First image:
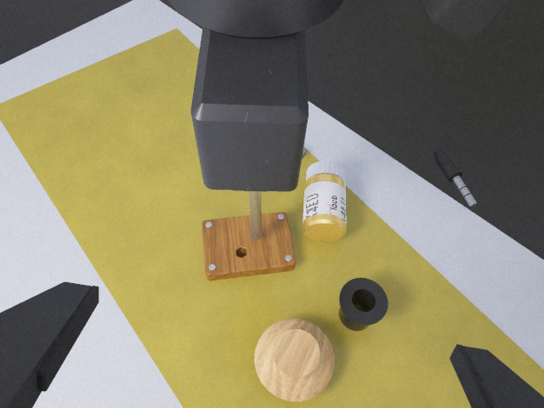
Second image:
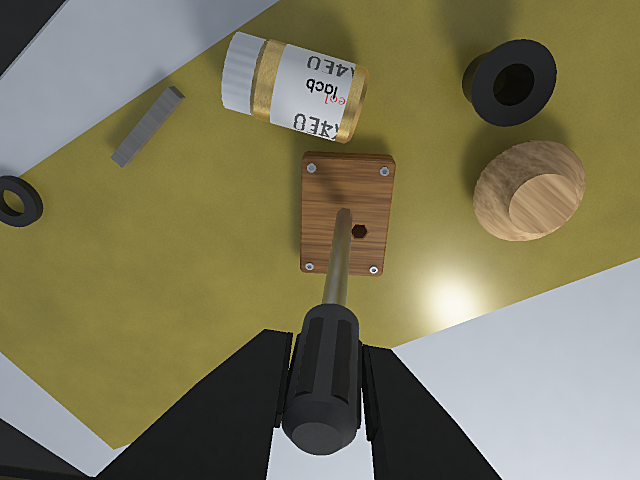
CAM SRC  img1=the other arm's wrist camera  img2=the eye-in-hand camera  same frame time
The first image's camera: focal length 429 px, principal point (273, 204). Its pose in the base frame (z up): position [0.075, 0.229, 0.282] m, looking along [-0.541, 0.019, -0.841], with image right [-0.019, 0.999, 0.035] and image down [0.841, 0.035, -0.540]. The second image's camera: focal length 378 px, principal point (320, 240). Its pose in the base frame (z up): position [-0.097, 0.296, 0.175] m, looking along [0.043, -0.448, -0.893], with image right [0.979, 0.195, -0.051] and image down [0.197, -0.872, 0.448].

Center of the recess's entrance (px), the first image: (241, 252)
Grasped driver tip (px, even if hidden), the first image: (256, 236)
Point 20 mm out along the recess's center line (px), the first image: (240, 239)
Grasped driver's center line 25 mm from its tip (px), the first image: (255, 217)
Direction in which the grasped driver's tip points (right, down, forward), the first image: [-0.01, 0.58, 0.81]
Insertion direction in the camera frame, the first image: [-0.04, 0.54, 0.84]
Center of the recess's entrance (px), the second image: (359, 231)
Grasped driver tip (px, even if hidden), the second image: (344, 214)
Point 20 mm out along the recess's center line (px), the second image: (360, 249)
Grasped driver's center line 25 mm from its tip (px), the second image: (342, 236)
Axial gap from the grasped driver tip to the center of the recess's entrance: 6.5 mm
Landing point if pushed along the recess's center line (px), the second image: (344, 209)
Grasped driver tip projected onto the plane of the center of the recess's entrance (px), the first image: (256, 240)

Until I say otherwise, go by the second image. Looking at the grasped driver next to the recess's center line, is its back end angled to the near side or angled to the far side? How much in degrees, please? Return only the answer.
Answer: 0.5° to the far side

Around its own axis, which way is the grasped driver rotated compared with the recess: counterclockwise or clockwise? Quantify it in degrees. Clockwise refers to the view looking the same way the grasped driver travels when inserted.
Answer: 8.8° clockwise

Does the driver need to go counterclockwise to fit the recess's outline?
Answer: Yes

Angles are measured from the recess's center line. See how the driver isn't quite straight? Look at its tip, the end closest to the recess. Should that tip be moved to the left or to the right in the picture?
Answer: Left

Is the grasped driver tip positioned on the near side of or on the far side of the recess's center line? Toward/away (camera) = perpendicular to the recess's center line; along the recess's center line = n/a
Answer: Near side

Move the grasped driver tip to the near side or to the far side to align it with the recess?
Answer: Far side

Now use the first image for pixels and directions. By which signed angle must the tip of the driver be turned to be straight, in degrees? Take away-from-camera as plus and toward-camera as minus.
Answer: +3.1°

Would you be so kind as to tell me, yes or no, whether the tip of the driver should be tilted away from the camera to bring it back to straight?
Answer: Yes

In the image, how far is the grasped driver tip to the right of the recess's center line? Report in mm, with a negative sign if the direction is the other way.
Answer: 11.7

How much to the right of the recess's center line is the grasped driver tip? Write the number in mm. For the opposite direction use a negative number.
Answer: 11.7
